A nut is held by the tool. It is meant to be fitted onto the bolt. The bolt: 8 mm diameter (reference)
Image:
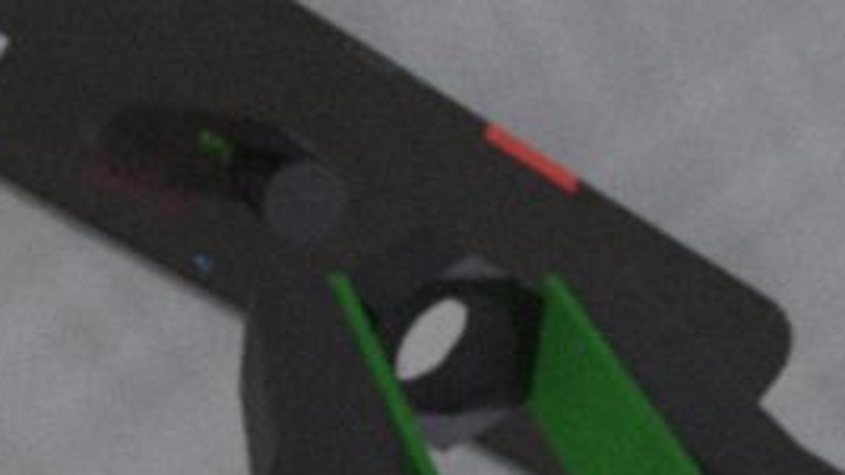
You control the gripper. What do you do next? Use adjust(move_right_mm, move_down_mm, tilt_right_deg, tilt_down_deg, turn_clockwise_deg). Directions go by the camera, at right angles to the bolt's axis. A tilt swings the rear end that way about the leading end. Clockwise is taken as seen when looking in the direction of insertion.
adjust(1.2, 0.1, -9, -1, 0)

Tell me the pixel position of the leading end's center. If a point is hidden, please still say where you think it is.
[409, 321]

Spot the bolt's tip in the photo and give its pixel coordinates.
[304, 202]

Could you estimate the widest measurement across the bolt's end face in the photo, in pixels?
90

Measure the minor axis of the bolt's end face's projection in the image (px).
80

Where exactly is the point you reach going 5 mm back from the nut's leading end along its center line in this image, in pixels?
[444, 347]

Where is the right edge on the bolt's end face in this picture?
[347, 200]

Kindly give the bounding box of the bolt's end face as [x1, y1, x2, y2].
[261, 159, 347, 244]

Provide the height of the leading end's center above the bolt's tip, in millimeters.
29.9

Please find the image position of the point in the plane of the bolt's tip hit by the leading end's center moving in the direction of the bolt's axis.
[291, 201]
